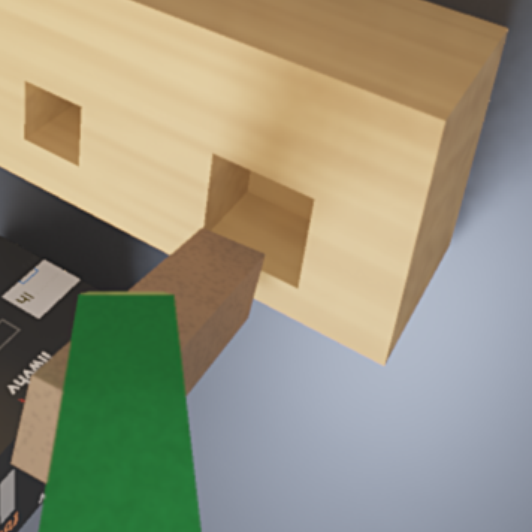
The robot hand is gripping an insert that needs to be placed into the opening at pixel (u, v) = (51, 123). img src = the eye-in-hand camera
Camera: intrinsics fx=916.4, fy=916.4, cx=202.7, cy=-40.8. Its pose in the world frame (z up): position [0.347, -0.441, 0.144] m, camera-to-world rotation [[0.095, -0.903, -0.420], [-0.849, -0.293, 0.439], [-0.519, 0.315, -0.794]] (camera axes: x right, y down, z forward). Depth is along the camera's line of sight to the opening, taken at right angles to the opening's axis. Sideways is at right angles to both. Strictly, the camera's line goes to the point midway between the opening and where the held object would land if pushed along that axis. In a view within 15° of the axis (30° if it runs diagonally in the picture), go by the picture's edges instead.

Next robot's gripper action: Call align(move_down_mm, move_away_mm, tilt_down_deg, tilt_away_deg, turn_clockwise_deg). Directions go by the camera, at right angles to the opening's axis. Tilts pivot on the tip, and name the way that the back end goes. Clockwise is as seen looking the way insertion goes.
align(-39.2, 13.6, 4, 18, 0)
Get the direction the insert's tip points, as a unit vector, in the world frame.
[-0.30, 0.10, -0.95]
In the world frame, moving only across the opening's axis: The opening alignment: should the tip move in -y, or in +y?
+y
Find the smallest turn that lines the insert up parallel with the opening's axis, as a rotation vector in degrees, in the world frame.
[-6, -18, 0]
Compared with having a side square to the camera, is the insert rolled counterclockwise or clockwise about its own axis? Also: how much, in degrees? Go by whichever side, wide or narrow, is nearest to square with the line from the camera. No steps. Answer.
counterclockwise, 26.1°
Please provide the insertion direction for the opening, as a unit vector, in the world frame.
[0.00, 0.00, -1.00]
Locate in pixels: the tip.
(224, 272)
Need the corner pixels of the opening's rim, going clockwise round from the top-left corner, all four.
(24, 80), (81, 106), (79, 166), (24, 139)
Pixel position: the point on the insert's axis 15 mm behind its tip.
(189, 309)
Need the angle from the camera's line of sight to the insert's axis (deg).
30.1°
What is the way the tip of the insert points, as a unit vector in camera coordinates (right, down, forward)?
[0.38, -0.06, 0.92]
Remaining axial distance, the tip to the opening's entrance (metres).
0.003 m
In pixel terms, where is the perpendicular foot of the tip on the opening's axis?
(39, 132)
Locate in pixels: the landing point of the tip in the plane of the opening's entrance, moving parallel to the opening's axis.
(235, 260)
